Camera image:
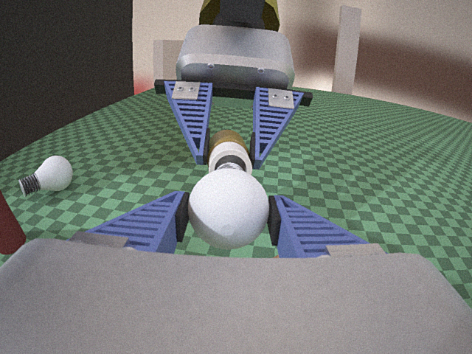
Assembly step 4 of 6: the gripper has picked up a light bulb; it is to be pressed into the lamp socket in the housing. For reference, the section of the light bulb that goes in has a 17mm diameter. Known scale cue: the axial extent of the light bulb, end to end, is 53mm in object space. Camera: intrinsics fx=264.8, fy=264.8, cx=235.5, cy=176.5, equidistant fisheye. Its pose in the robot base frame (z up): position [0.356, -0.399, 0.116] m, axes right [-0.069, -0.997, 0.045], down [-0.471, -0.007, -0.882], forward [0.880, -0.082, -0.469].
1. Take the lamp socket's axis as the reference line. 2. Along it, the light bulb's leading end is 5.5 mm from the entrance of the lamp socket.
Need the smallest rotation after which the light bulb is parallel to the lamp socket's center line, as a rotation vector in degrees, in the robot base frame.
[1, 0, 4]
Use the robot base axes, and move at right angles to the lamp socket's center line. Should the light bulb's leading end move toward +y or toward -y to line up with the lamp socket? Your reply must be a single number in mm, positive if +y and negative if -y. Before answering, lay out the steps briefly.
Move to the right ≈ 1.0 mm, along [0.02, -0.98, 0.18]
Move away from the viewer ≈ -1.7 mm, along [-0.13, -0.18, -0.98]
y: 1.0 × -0.98 + -1.7 × -0.18 = -0.7 mm
Answer: -0.7
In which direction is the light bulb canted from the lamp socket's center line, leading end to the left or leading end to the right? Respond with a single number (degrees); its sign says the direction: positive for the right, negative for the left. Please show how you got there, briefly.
Leading end at (229, 177)
50 mm back along its center line: (227, 225)
If it were straight, that would be at (237, 225)
The difference has a component of 9.3 px to the left
At about 2.8 px/mm, that's 9.3 / 2.8 = 3.3 mm
Its rear end leans asin(3.3 / 50) = 4° that way, so its leading end points to the right
Answer: 4
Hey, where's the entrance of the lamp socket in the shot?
(230, 170)
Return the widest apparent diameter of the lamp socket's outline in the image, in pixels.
32 px
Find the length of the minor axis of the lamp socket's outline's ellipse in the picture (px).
30 px
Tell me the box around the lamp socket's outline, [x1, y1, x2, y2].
[214, 154, 246, 185]
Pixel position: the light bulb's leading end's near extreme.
(227, 163)
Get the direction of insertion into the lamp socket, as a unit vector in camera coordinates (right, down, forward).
[-0.07, -0.35, 0.93]
